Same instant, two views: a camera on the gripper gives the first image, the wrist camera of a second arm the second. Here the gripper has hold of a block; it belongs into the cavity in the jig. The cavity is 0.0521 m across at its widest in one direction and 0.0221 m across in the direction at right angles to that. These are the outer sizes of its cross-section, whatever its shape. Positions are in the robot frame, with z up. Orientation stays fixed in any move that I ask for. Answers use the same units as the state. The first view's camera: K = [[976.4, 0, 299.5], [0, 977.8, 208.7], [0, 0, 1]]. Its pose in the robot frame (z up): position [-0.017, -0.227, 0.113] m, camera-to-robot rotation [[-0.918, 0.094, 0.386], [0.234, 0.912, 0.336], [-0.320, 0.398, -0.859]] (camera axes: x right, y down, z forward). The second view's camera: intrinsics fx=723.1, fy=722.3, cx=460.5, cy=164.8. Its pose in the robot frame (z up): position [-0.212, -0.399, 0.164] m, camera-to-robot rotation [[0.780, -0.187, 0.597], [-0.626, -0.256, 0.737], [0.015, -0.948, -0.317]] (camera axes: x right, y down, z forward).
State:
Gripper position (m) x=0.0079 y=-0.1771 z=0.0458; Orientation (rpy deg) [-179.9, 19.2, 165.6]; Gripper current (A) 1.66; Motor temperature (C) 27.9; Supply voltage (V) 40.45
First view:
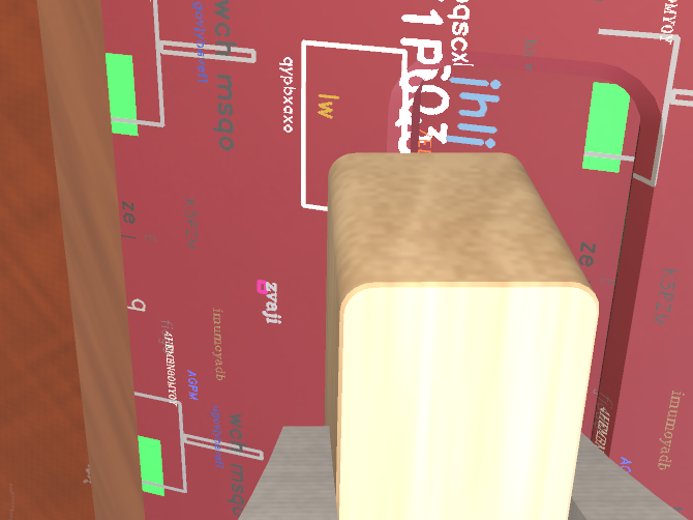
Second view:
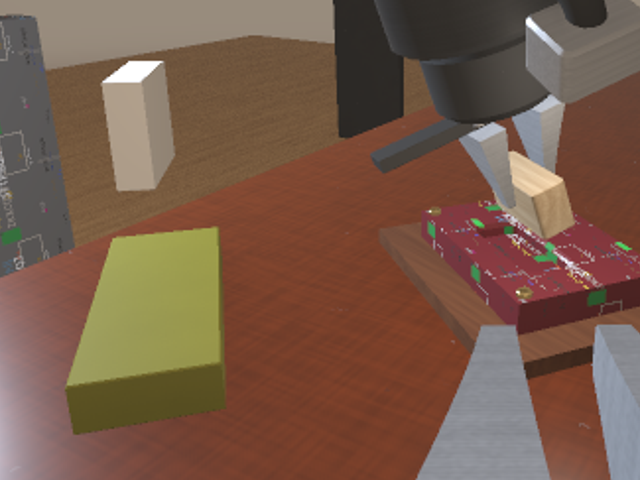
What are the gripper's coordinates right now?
x=0.0079 y=-0.1771 z=0.0458
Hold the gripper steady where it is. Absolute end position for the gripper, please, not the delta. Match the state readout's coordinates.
x=0.0079 y=-0.1771 z=0.0458
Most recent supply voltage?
40.45 V
